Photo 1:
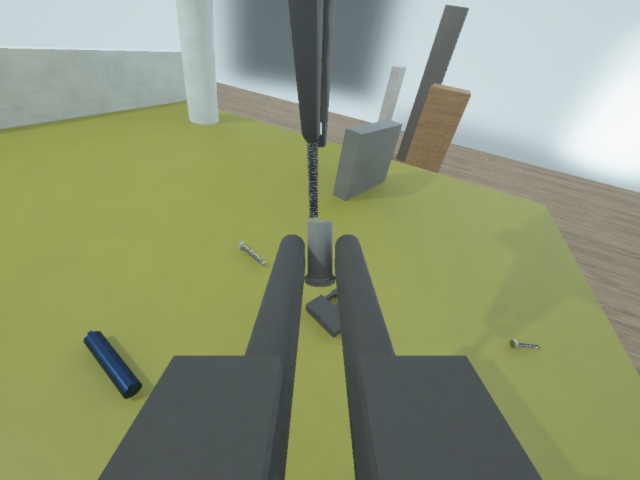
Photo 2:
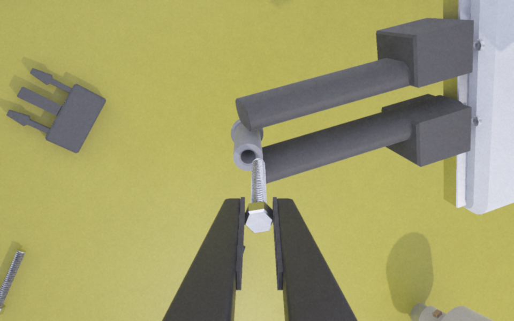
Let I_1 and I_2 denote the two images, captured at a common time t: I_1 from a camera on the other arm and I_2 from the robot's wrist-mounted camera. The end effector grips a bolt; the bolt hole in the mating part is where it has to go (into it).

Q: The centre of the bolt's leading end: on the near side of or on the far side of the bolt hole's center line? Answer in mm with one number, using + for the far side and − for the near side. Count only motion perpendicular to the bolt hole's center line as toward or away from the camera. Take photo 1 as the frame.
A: -3.3

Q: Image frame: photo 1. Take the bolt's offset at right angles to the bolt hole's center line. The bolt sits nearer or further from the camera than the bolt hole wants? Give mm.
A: Nearer, 3.3 mm.

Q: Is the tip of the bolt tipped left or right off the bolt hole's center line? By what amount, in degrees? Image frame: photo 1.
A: Right, 1 degree

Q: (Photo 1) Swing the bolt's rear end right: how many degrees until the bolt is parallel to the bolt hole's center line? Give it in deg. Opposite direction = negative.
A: 1

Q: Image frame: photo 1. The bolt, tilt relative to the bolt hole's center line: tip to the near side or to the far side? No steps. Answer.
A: Near side

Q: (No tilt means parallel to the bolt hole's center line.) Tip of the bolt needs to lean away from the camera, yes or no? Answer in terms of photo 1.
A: Yes
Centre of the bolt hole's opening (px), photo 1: (319, 221)
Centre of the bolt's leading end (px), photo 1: (313, 218)
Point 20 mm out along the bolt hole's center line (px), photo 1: (319, 174)
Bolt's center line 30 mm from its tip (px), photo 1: (312, 145)
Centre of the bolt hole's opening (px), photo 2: (248, 157)
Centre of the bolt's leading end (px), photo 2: (258, 163)
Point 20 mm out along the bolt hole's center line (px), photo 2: (249, 181)
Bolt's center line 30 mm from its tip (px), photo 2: (258, 206)
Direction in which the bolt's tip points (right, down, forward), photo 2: [0.00, -0.43, 0.90]
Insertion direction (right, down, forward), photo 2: [-0.04, -0.41, 0.91]
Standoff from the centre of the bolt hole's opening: 1.6 mm
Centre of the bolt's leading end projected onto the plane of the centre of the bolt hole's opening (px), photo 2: (258, 162)
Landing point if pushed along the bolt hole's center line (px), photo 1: (313, 222)
